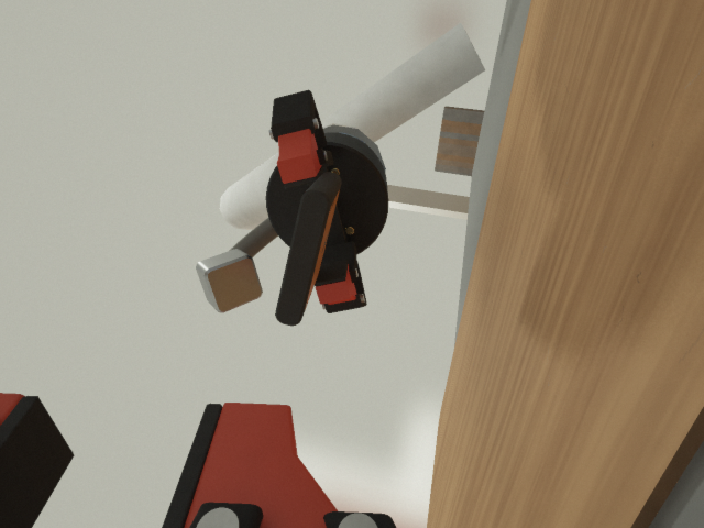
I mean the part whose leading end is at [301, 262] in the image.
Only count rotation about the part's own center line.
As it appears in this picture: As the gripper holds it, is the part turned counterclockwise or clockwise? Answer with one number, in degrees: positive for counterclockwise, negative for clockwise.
-28
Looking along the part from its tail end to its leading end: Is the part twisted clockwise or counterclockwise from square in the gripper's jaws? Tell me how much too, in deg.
28° counterclockwise
